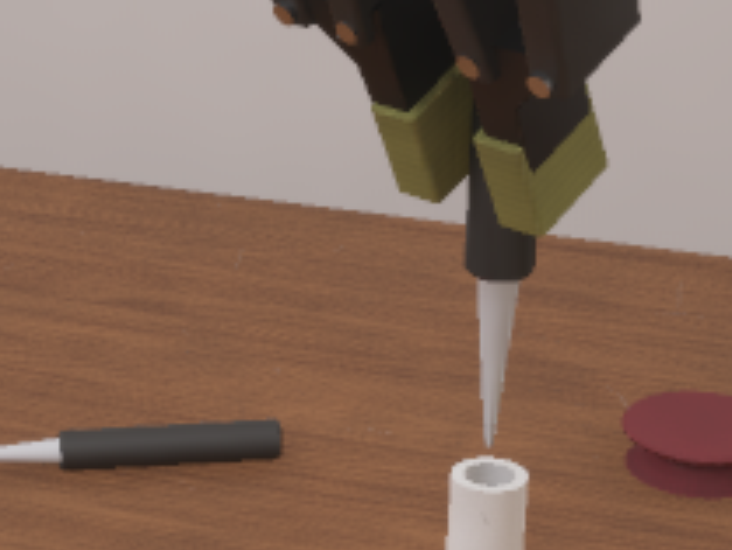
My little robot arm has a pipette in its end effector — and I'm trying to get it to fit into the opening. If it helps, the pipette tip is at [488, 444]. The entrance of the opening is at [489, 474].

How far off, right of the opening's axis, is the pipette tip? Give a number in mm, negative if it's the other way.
-0.5
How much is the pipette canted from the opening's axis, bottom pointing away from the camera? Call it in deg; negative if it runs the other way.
0
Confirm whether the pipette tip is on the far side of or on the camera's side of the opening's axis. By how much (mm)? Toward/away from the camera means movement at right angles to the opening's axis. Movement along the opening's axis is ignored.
0.0 mm
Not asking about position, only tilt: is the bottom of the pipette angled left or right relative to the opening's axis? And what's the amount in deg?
0°
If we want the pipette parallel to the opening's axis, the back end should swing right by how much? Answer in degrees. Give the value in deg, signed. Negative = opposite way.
0
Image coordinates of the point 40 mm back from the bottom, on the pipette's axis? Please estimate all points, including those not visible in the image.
[500, 250]
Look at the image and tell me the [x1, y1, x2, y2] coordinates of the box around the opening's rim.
[463, 462, 515, 486]
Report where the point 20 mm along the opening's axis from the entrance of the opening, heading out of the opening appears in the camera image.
[495, 380]
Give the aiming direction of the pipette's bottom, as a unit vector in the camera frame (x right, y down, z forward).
[-0.02, 0.89, 0.45]
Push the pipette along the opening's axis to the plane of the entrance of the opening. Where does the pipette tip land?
[486, 474]
